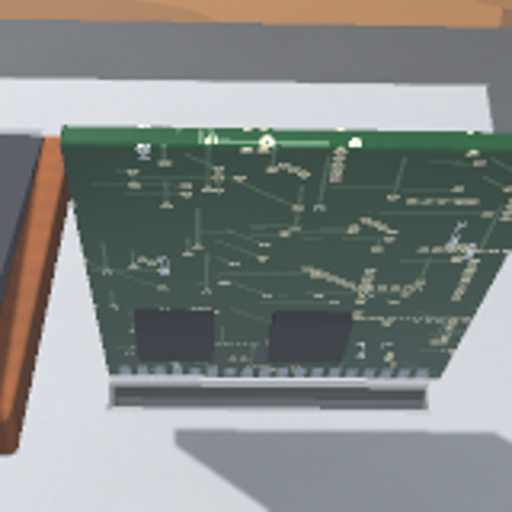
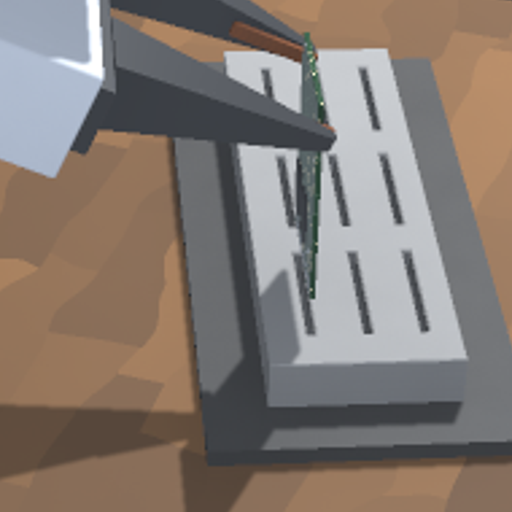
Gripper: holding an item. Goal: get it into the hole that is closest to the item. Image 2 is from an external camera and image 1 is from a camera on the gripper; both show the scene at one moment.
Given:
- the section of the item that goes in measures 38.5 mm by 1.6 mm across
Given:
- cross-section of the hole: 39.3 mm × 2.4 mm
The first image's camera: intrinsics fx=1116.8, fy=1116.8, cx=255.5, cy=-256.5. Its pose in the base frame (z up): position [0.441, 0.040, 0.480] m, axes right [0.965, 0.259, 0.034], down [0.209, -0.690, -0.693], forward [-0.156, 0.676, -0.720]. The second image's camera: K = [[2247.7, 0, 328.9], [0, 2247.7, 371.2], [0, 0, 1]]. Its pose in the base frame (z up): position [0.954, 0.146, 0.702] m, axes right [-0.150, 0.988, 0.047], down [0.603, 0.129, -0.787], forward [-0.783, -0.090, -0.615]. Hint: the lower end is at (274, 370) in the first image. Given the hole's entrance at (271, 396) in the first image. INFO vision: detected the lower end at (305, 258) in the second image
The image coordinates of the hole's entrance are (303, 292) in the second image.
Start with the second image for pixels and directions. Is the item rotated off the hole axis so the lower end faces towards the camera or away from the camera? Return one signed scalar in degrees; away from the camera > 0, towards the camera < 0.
0.1
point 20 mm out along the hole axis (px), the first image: (279, 347)
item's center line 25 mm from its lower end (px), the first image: (286, 299)
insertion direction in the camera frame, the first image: [-0.03, 0.69, 0.72]
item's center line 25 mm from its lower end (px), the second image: (308, 184)
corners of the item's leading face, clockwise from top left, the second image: (295, 220), (300, 220), (315, 298), (309, 299)
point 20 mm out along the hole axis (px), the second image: (306, 235)
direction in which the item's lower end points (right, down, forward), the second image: [-0.04, 0.79, 0.62]
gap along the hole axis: 12 mm
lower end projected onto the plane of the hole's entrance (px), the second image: (303, 292)
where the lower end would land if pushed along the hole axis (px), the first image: (270, 397)
